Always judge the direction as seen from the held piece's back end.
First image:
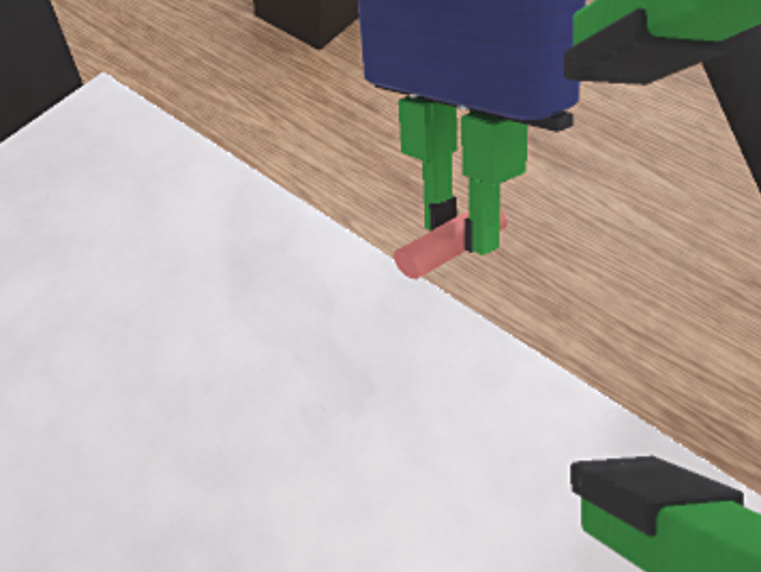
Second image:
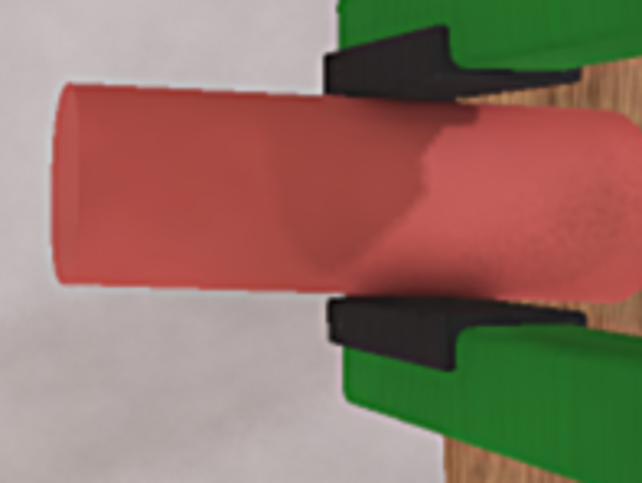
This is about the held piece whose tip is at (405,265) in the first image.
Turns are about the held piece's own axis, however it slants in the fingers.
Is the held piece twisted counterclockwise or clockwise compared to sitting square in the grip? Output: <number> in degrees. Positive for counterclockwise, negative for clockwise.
-8.5
